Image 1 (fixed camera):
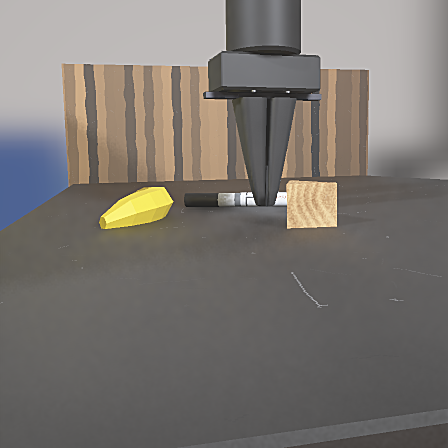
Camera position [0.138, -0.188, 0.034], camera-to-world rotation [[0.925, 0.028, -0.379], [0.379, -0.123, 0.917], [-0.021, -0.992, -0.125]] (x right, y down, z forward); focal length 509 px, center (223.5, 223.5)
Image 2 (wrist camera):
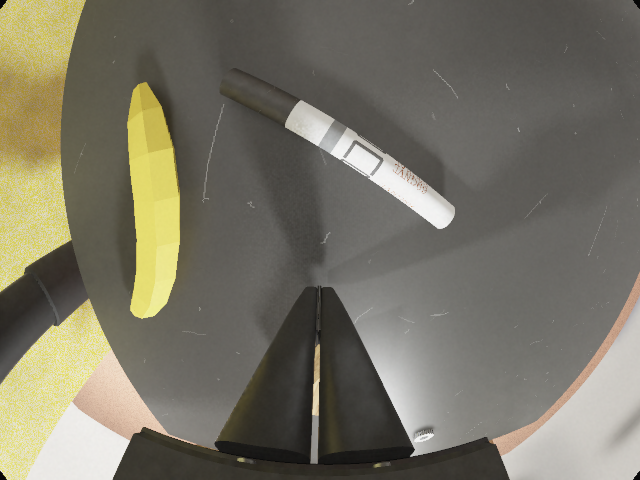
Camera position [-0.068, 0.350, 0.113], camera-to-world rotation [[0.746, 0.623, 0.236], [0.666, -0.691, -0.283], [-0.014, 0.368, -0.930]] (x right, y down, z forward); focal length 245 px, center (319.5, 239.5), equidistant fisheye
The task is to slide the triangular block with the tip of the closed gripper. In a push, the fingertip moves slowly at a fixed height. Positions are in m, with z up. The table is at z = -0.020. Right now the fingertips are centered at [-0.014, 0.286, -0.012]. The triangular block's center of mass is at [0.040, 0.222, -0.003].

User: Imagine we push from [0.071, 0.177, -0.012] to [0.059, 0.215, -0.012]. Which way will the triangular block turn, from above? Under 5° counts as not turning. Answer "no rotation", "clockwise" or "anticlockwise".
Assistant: anticlockwise
